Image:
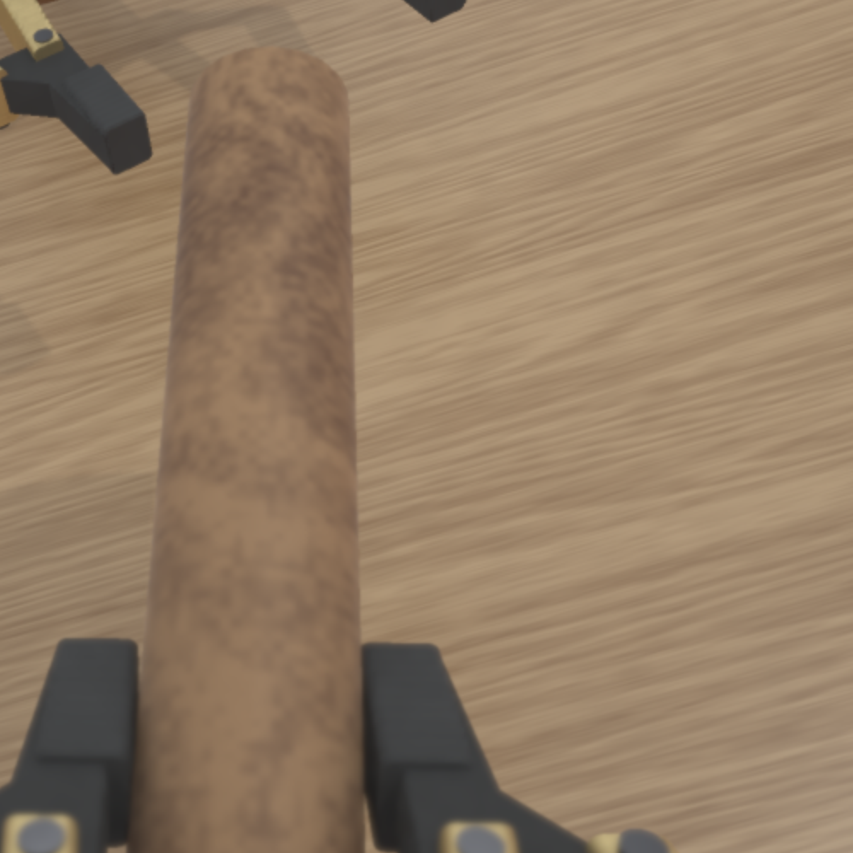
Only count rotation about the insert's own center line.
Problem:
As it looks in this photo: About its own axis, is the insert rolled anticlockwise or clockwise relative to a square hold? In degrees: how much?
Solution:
0 degrees
